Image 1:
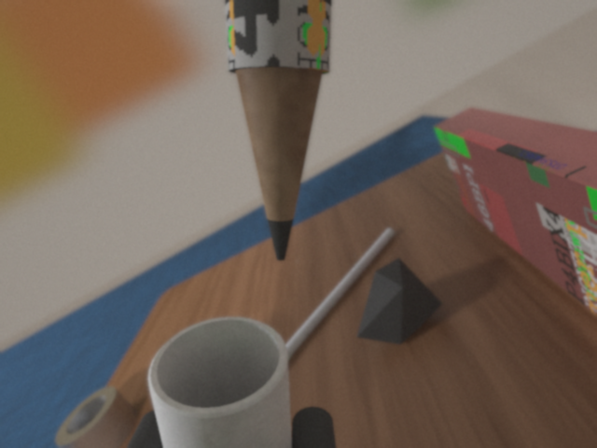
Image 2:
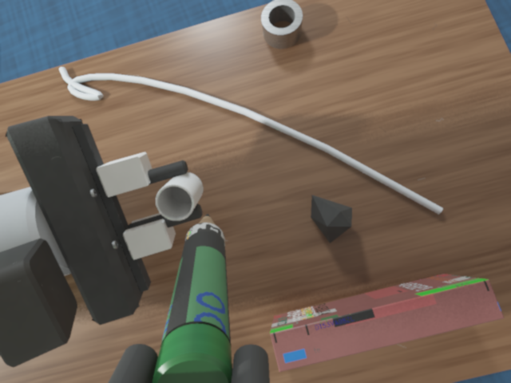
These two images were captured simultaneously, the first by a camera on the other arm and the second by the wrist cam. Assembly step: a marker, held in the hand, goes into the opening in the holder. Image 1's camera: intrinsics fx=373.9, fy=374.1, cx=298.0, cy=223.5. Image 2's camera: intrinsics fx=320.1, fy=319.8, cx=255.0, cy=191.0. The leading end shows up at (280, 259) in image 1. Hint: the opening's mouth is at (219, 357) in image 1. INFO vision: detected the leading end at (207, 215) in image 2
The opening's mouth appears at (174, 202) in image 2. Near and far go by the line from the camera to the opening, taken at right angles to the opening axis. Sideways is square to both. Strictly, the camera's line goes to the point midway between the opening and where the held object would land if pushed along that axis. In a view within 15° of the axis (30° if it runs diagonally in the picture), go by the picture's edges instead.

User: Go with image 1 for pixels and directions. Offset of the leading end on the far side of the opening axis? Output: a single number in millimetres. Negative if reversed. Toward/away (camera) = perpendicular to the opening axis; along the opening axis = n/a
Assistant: 16
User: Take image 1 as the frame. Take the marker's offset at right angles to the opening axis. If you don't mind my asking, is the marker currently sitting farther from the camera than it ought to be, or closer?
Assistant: farther
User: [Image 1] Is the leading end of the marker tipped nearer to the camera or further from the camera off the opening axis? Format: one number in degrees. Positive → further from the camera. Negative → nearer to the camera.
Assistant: -6
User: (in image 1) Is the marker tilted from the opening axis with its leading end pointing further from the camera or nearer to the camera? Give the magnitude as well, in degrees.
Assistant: 6 degrees nearer
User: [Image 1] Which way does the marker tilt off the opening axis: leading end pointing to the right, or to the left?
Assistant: left
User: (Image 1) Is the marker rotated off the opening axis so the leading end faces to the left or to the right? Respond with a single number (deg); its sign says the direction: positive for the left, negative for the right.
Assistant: 3
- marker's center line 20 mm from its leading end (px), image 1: (280, 158)
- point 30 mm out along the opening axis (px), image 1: (196, 182)
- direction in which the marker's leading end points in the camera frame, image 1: [-0.01, 0.96, 0.29]
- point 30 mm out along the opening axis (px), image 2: (160, 221)
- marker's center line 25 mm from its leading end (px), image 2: (206, 232)
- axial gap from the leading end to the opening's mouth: 8 mm
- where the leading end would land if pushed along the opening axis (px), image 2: (209, 210)
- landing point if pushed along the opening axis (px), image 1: (282, 294)
